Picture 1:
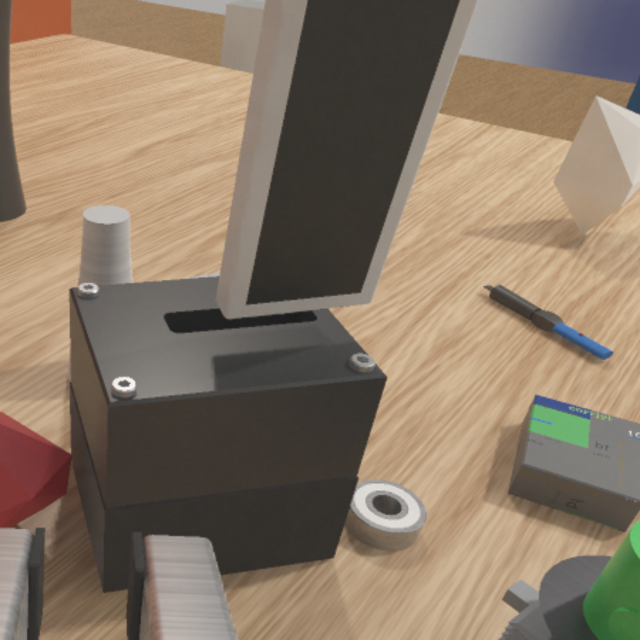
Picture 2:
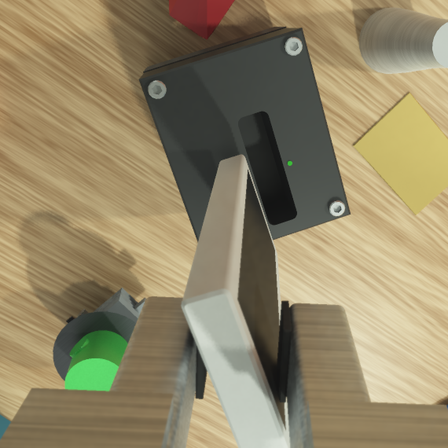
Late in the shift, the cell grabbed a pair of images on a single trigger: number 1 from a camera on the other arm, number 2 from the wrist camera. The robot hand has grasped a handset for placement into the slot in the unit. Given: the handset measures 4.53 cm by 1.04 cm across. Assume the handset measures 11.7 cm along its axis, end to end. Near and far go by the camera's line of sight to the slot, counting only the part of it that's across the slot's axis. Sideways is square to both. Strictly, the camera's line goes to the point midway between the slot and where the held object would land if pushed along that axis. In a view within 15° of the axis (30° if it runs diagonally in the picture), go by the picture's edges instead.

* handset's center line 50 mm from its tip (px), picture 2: (246, 260)
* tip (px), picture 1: (293, 302)
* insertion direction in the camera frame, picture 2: [-0.14, -0.30, 0.94]
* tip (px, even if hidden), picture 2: (249, 209)
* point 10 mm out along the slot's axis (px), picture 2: (272, 175)
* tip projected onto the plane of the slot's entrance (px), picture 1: (286, 335)
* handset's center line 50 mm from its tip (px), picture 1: (337, 133)
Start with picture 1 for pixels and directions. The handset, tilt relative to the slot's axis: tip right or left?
left
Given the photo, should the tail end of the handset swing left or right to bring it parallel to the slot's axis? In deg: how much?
left, 3°
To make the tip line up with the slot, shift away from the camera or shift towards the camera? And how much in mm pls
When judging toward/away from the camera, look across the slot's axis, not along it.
away, 7 mm
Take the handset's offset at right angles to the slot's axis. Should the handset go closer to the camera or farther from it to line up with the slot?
Farther
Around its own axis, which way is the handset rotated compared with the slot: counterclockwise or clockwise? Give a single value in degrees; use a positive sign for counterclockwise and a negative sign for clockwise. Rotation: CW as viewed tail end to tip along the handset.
1
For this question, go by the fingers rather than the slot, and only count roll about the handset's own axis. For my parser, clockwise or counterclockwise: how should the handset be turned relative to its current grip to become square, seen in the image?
clockwise
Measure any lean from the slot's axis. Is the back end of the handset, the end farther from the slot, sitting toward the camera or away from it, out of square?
Toward the camera
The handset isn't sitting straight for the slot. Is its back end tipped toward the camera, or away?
Toward
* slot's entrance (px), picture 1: (240, 316)
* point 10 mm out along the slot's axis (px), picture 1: (244, 288)
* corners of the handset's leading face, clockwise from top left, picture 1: (217, 301), (355, 286), (368, 304), (226, 319)
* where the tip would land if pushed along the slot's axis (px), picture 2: (246, 202)
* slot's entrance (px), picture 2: (268, 170)
